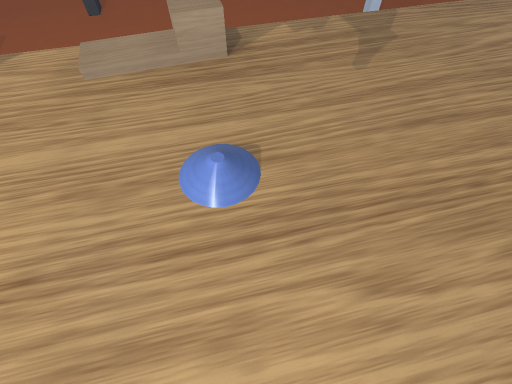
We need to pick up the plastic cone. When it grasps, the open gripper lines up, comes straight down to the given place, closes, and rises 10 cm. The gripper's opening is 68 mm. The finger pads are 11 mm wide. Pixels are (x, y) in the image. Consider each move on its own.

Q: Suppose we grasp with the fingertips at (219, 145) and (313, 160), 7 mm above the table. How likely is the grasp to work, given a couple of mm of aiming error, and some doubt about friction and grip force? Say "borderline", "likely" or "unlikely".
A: unlikely

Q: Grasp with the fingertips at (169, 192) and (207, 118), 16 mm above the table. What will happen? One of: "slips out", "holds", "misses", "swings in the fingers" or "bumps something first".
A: misses
